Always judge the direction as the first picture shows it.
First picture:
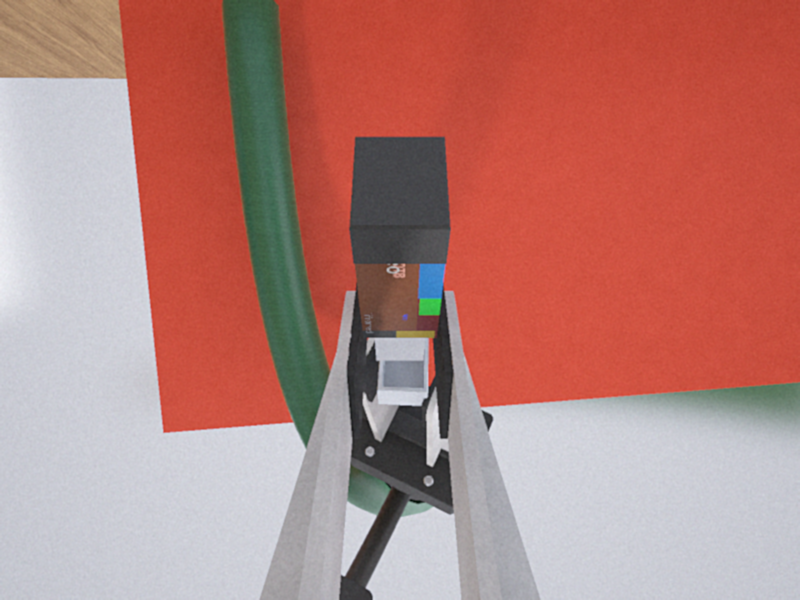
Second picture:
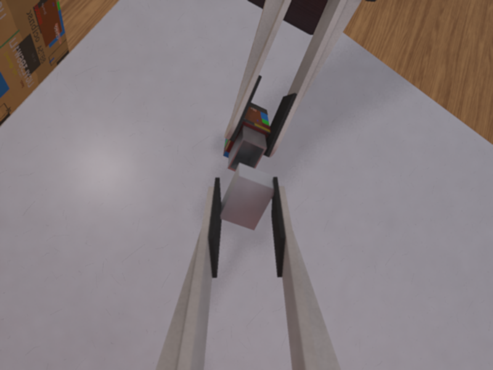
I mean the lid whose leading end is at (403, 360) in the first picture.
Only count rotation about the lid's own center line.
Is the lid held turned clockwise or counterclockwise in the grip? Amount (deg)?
counterclockwise, 23.6 degrees
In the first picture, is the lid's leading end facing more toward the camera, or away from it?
toward
